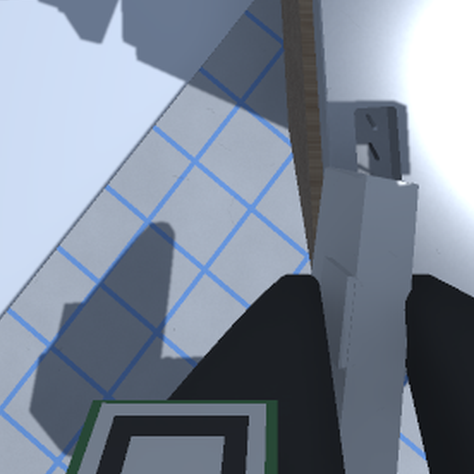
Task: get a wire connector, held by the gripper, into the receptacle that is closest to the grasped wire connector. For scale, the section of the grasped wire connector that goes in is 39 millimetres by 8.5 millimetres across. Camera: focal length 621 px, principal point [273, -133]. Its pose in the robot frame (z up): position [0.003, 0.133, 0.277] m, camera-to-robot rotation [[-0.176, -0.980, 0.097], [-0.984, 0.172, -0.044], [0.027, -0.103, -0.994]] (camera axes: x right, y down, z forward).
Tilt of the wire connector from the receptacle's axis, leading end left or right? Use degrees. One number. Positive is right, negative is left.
-14

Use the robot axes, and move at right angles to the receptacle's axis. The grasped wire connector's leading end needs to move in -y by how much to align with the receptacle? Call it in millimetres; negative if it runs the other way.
12.8

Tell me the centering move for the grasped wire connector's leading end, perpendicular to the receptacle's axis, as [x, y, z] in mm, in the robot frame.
[8.4, -12.8, 0.0]

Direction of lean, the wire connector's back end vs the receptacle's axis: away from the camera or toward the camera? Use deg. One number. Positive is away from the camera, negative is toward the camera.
-11

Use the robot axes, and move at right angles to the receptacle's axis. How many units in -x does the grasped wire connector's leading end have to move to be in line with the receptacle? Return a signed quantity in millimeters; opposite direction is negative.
-8.4

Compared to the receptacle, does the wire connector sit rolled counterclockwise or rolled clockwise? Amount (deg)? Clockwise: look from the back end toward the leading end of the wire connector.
clockwise, 15 degrees

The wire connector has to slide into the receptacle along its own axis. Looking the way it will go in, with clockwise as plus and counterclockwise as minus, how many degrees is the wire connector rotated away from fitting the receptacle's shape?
+15°

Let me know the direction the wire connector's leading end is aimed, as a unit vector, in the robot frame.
[-0.22, 0.21, -0.95]

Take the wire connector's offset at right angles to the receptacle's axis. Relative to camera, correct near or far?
Near

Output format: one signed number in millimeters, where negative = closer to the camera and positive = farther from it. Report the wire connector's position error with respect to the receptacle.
6.5

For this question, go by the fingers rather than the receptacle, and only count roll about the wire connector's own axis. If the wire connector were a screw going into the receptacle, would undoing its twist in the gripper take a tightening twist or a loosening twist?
It would take a loosening twist of 10 degrees.
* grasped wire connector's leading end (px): [331, 282]
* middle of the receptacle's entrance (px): [382, 207]
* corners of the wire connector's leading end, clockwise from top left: [324, 165], [364, 173], [339, 414], [293, 407]
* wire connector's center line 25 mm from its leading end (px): [378, 326]
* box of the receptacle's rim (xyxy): [353, 105, 411, 313]
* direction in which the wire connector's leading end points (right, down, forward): [-0.20, 0.35, 0.92]
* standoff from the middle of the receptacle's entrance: 6.5 mm
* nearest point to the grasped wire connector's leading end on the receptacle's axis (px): [389, 222]
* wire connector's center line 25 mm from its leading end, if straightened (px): [351, 377]
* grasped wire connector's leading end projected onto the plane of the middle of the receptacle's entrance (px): [327, 264]
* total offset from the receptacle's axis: 15.3 mm
